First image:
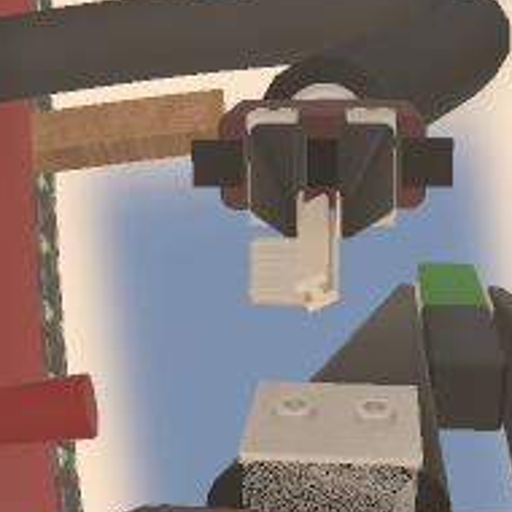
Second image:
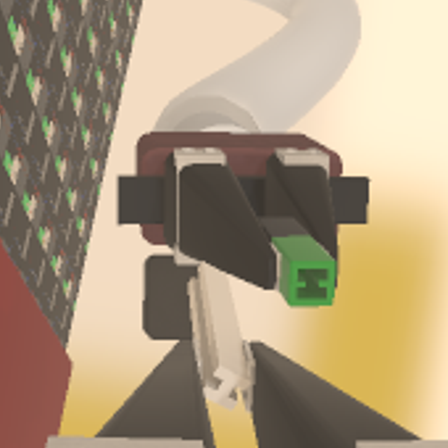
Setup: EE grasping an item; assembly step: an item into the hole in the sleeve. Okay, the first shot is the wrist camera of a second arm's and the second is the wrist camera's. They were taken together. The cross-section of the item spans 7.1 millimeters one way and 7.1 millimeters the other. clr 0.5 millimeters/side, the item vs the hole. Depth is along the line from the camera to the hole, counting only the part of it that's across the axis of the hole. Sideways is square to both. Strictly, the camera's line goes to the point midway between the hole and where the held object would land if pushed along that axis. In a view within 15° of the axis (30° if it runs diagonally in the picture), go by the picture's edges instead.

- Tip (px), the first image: (316, 292)
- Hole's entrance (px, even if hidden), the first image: (444, 290)
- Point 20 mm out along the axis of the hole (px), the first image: (438, 262)
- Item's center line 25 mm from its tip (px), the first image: (317, 251)
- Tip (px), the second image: (207, 279)
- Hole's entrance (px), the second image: (312, 284)
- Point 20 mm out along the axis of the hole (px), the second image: (331, 308)
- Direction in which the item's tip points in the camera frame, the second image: [0.01, -0.36, 0.93]
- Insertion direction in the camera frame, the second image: [-0.04, -0.29, 0.95]
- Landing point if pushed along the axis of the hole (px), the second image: (206, 276)
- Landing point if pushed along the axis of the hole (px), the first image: (315, 296)
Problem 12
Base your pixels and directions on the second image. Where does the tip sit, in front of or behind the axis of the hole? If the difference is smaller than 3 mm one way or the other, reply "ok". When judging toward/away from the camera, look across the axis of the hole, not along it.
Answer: In front
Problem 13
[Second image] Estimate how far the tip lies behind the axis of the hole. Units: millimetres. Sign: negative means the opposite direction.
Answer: -16.5
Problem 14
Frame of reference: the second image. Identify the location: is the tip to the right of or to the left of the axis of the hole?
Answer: Left
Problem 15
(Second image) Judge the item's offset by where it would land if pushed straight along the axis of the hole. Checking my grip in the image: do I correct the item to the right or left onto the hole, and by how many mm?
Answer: Right, 22.0 mm
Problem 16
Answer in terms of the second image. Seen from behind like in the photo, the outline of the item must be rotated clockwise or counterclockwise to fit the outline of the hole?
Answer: counterclockwise
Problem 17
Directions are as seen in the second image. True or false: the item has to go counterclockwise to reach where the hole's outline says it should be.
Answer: True.
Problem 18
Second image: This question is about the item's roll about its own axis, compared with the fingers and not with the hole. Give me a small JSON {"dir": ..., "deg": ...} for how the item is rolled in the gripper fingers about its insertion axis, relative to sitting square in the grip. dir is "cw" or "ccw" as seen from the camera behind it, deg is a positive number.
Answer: {"dir": "cw", "deg": 28}
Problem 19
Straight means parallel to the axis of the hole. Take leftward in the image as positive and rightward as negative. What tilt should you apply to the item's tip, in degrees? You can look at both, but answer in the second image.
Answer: 5°
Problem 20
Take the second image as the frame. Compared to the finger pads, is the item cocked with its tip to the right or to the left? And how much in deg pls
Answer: 0°
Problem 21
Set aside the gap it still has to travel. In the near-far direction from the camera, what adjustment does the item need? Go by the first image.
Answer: Move it nearer the camera.
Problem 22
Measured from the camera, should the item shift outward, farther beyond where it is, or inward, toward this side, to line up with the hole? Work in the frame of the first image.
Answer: Inward
